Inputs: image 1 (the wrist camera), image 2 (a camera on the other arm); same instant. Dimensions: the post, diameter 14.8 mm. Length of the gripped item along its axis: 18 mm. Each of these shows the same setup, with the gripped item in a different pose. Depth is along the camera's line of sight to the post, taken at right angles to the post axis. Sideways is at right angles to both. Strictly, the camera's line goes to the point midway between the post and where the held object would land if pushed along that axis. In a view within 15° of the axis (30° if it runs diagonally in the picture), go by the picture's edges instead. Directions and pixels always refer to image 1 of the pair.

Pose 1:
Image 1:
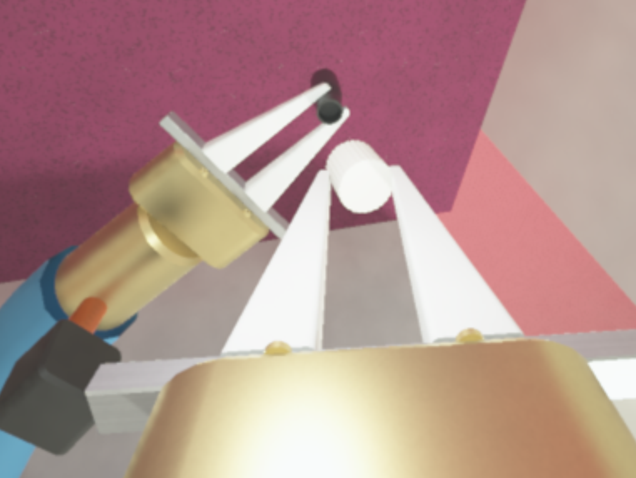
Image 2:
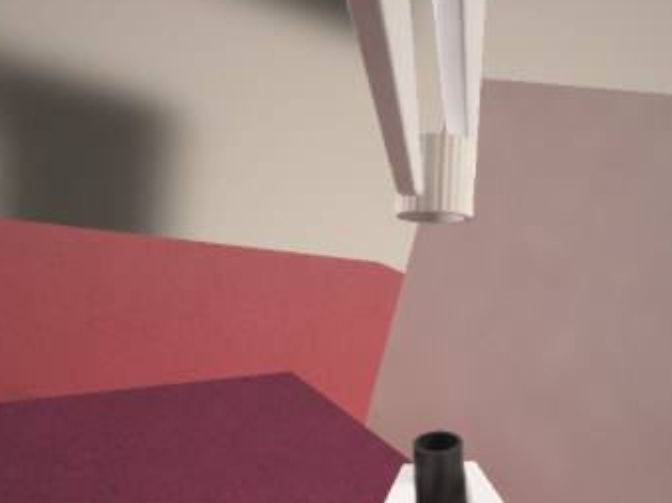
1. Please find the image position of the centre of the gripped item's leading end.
[351, 164]

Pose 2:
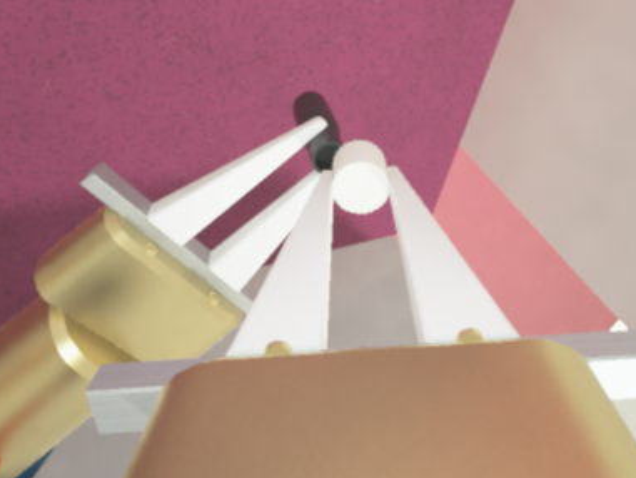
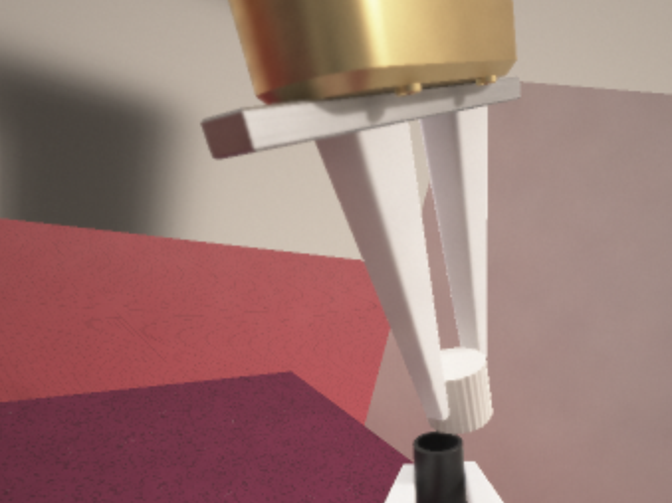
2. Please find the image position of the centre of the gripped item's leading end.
[359, 163]
